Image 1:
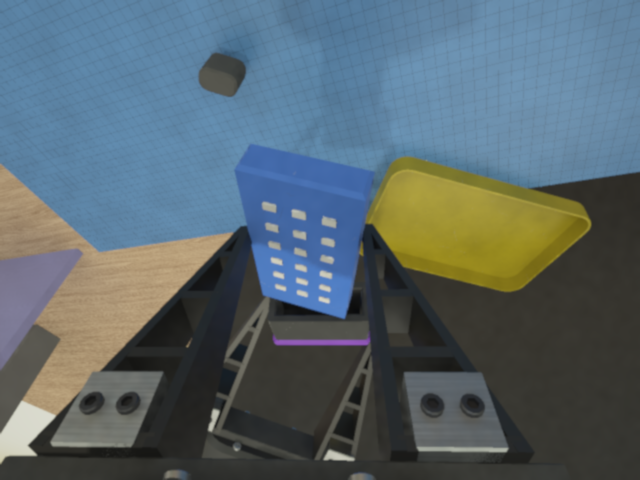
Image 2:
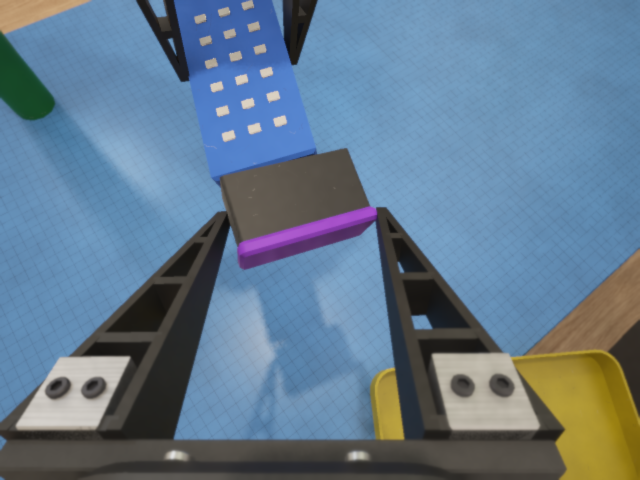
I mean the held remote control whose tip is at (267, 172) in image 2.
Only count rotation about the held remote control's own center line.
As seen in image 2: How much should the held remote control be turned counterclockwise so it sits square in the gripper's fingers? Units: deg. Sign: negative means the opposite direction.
-16
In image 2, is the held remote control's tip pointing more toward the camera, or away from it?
toward
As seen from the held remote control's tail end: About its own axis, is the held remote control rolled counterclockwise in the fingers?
no
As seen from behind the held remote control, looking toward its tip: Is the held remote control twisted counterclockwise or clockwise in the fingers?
clockwise
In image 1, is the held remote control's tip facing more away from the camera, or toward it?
away
